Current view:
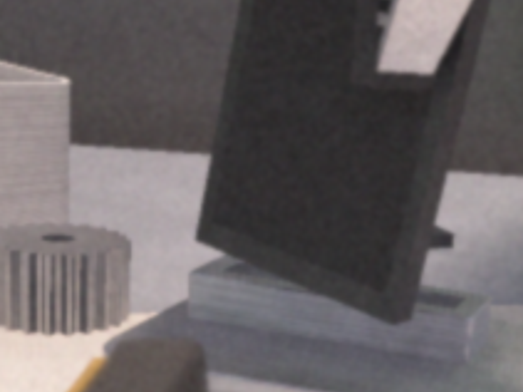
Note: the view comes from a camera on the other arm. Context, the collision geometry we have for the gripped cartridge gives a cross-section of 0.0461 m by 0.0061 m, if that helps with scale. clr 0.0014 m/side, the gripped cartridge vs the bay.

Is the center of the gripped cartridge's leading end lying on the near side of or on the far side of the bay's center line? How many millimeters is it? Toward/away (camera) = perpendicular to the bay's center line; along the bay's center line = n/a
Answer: near side, 17 mm
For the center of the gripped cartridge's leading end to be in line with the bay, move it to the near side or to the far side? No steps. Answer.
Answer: far side
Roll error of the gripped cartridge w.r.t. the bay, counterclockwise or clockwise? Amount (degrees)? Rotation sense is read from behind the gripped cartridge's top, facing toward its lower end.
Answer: clockwise, 15 degrees
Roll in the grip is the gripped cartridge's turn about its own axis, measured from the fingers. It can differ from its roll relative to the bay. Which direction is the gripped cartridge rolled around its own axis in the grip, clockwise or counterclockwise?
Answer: counterclockwise
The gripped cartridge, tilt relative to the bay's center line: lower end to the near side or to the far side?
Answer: far side
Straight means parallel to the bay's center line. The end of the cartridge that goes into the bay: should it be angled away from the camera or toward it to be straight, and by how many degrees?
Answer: Toward the camera, 2°
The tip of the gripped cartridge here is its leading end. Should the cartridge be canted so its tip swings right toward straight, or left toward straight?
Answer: Right
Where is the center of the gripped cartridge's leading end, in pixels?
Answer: [300, 279]
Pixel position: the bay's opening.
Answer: [342, 284]
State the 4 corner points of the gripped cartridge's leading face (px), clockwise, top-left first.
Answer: [194, 240], [215, 237], [411, 320], [393, 326]
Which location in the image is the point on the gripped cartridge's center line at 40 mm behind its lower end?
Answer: [346, 69]
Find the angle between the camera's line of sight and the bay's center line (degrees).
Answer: 75 degrees
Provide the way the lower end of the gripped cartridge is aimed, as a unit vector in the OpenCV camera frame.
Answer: [-0.26, 0.92, 0.28]
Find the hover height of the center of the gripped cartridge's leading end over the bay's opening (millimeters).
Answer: 5 mm
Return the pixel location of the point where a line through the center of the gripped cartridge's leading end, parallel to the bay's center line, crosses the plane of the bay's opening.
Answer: [298, 304]
